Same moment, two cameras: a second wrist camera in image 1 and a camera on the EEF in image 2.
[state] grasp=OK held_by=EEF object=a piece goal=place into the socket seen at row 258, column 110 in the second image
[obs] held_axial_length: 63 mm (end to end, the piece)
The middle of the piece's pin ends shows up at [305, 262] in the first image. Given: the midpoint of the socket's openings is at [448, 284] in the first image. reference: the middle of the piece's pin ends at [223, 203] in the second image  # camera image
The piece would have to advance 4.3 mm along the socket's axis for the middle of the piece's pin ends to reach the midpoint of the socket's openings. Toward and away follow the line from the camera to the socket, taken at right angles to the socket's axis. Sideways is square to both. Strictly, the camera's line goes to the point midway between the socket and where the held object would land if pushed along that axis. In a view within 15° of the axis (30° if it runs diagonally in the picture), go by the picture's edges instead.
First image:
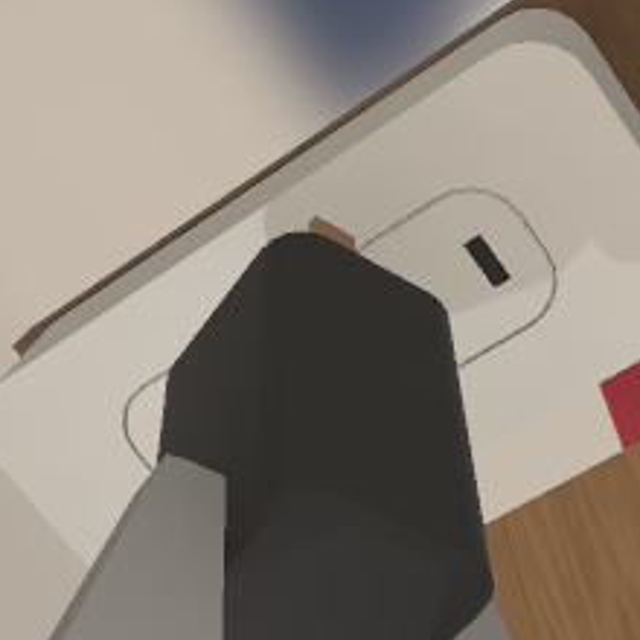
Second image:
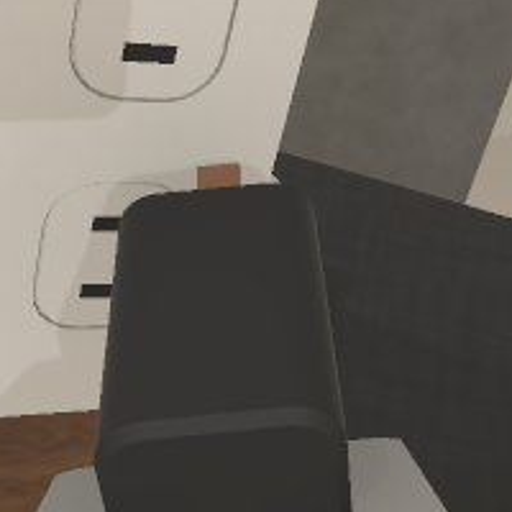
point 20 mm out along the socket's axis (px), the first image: [433, 346]
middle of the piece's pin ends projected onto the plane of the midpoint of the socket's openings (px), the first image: [311, 250]
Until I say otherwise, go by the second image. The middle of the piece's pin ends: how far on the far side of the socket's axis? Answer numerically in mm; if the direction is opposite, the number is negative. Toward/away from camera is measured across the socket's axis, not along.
-3.9
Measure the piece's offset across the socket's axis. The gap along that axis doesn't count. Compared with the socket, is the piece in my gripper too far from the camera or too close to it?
It's too close to the camera.
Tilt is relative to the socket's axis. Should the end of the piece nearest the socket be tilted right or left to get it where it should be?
left
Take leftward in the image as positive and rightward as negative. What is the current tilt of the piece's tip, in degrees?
-15°
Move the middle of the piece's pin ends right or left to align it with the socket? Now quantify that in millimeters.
19.0 mm left
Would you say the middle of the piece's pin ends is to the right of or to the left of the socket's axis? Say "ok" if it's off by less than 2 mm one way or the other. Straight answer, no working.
right
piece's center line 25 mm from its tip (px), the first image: [307, 380]
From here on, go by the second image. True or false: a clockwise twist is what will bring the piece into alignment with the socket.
True
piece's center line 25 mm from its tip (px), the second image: [226, 306]
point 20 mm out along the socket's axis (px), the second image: [143, 341]
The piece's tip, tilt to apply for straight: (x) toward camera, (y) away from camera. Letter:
x
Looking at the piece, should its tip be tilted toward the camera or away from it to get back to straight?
toward
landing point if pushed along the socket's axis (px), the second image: [214, 187]
